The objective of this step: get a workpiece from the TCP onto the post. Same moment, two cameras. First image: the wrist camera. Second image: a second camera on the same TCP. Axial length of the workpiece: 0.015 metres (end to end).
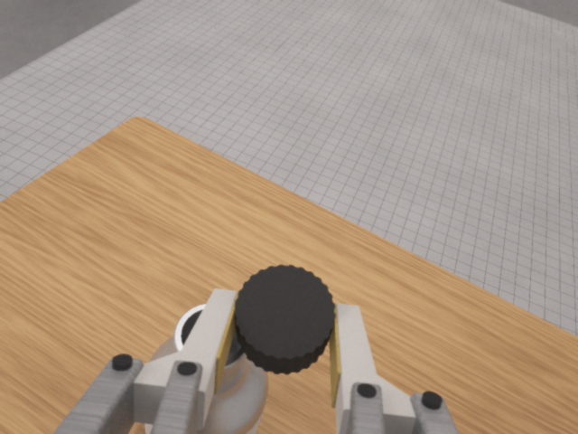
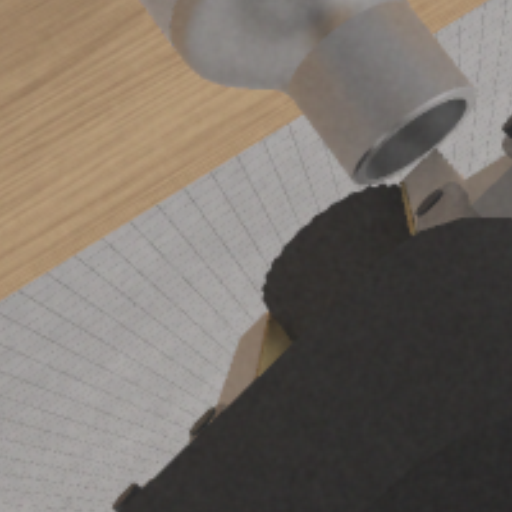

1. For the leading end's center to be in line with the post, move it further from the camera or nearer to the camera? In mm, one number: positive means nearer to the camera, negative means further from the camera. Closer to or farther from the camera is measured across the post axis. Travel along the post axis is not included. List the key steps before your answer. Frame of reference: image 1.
Image 1: leading end at (283, 327), post at (212, 334)
Image 2: leading end at (338, 250), post at (416, 139)
Let g be the gap along the axis, d the offset away from image 1's camera, and s the offset to the right in image 1
s ≈ 21.5 mm
In image 1 it looks 4.0 mm out along the axis: 0.5 g + 0.86 d - 0.11 s = 4.0
In image 2 it looks 6.7 mm out along the axis: 0.96 g + 0.27 d + 0.02 s = 6.7
Solving: g = 5.3 mm, d = 4.3 mm
Answer: 4.3

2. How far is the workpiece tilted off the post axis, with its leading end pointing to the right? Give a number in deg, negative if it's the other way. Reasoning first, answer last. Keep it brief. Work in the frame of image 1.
Leading end at (283, 327)
10 mm back along its center line: (284, 315)
If it were straight, that would be at (288, 310)
The difference has a component of 3.0 px to the left
At about 3.28 px/mm, that's 3.0 / 3.28 = 0.9 mm
Its back end leans asin(0.9 / 10) = 5° that way, so its leading end points to the right
Answer: 5

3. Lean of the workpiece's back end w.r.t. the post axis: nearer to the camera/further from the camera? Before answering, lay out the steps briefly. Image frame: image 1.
If it were straight, the workpiece would be seen about 33° from end-on
It's seen about 22° from end-on
Its back end leans 33 - 22 = 11° nearer to the camera, so its leading end points further from the camera
Answer: Nearer
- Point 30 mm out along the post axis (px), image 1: (219, 278)
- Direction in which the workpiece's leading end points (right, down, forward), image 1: [-0.06, 0.56, 0.83]
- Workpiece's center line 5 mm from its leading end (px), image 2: (356, 272)
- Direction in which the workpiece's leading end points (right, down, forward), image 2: [-0.58, -0.70, 0.42]
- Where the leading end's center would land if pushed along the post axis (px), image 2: (320, 225)
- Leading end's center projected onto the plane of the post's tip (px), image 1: (280, 336)
